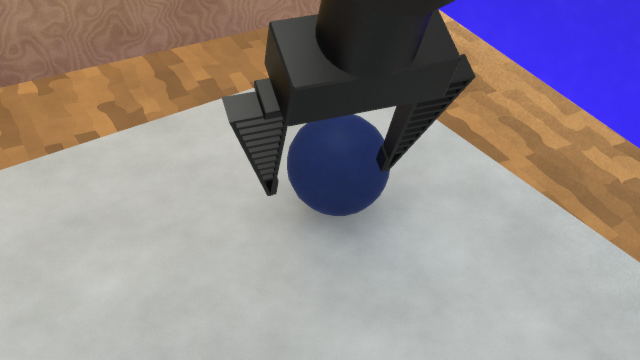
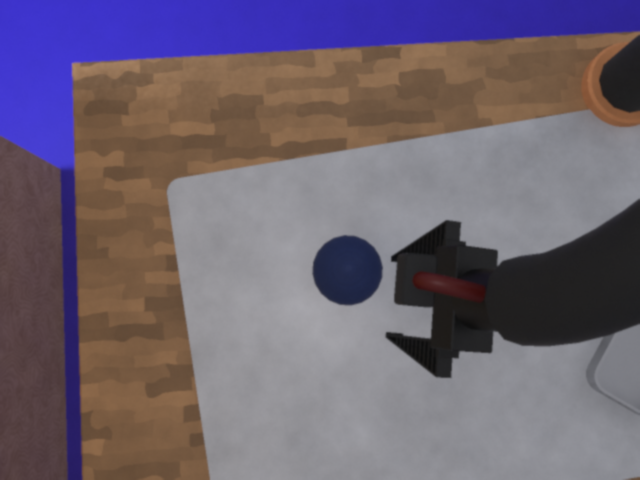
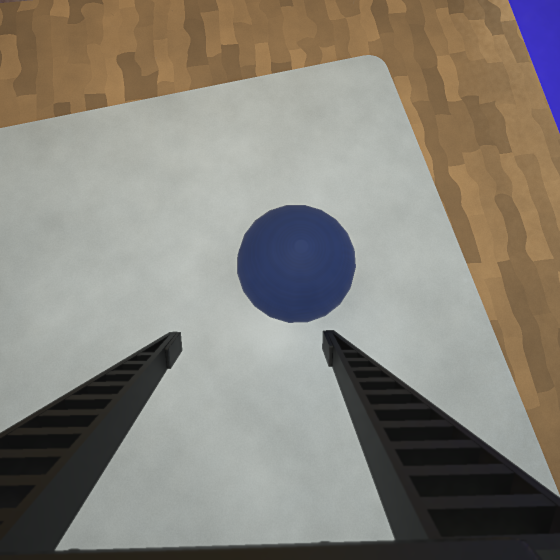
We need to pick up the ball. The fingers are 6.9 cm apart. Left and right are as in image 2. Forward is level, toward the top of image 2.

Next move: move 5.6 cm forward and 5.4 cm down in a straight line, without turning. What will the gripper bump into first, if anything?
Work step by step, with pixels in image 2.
Path of the gripper's tip: (392, 297) to (387, 245)
Height above the table: 6.3 cm to 0.9 cm
Nothing is in the way.
Answer: Nothing
